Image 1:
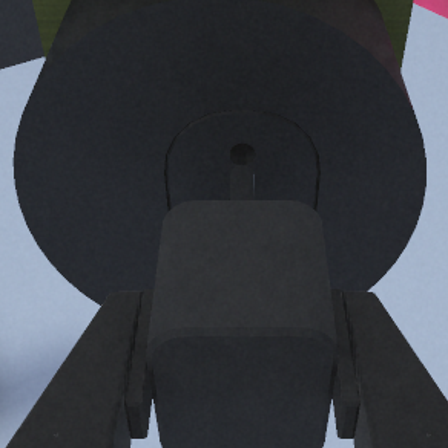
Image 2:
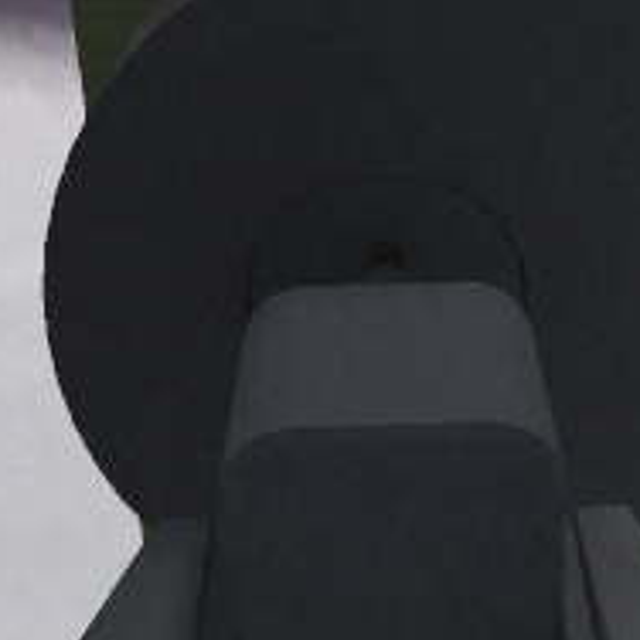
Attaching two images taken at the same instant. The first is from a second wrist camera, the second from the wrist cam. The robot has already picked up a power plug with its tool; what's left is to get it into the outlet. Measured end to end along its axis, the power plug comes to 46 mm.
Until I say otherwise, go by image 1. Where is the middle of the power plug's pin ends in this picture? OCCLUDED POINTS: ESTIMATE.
(242, 215)
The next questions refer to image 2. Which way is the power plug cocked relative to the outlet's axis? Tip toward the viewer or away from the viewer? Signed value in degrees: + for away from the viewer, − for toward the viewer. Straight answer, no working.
0
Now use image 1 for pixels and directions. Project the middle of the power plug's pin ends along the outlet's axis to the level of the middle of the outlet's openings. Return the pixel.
(242, 196)
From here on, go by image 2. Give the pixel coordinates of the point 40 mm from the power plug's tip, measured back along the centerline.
(395, 579)
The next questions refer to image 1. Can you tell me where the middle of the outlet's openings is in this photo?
(242, 196)
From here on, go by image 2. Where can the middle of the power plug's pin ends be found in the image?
(388, 369)
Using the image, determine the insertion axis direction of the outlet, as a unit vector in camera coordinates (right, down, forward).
[-0.03, -0.51, 0.86]
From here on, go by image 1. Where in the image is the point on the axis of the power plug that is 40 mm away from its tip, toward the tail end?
(242, 377)
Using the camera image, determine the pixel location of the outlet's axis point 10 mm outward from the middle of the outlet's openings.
(242, 228)
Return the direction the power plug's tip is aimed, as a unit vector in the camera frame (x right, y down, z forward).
[0.00, -0.74, 0.68]
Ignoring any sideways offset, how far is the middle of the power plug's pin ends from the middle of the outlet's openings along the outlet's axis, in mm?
6.0 mm
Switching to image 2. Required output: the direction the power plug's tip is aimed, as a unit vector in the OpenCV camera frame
[-0.03, -0.51, 0.86]
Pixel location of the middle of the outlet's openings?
(387, 346)
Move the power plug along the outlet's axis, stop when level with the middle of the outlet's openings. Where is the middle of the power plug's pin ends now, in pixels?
(387, 345)
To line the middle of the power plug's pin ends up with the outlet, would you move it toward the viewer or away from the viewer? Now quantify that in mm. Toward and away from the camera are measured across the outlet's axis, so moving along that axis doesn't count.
0.0 mm
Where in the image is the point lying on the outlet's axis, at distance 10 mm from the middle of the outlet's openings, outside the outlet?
(389, 386)
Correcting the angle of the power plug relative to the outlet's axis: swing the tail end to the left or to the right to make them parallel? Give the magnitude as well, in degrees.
0°
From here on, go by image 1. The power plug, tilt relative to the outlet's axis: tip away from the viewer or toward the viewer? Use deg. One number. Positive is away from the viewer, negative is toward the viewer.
0
